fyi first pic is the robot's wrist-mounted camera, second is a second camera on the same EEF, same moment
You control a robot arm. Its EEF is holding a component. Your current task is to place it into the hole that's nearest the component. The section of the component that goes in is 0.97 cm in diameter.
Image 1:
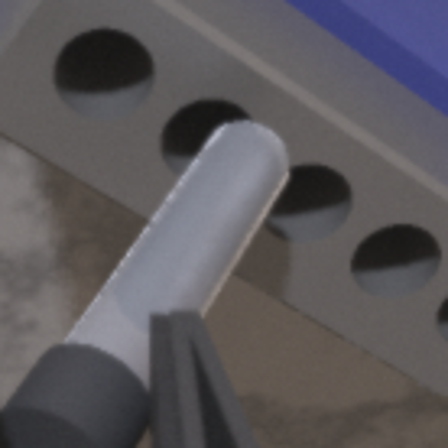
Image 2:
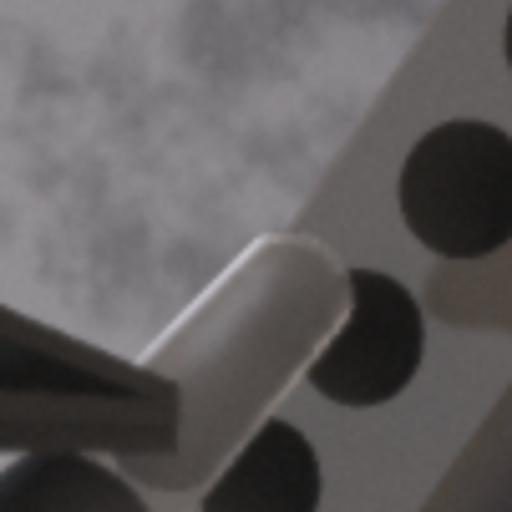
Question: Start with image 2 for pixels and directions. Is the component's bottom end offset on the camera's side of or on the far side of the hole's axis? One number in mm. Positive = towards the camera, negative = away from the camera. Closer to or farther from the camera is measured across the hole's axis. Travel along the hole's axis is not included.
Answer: -3

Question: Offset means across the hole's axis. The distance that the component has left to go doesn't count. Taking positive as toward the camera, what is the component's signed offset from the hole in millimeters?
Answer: -3 mm

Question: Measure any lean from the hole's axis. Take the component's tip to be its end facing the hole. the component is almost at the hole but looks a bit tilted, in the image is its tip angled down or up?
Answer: its tip is angled up.

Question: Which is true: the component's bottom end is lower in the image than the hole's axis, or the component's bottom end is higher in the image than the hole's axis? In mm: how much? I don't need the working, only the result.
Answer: 4 mm higher

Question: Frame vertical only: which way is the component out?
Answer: Toward the top

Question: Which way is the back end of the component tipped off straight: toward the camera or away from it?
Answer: The back end is tipped toward the camera.

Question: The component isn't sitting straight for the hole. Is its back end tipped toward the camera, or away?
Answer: Toward

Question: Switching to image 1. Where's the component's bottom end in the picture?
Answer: (250, 155)

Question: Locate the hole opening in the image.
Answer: (208, 142)

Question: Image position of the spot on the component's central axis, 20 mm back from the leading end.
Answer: (183, 257)

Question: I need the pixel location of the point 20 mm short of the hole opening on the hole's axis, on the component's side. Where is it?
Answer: (226, 238)

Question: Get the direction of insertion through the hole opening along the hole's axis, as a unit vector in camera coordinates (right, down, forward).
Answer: [-0.05, -0.60, 0.80]

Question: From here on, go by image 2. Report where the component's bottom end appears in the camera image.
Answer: (298, 283)

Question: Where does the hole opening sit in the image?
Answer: (359, 338)

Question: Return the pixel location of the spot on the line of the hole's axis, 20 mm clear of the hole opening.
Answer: (252, 323)

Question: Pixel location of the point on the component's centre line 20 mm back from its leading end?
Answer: (203, 388)

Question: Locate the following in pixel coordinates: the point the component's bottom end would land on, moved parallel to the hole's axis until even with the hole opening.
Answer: (334, 290)

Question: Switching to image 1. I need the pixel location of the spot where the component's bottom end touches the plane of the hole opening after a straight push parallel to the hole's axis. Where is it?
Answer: (243, 124)
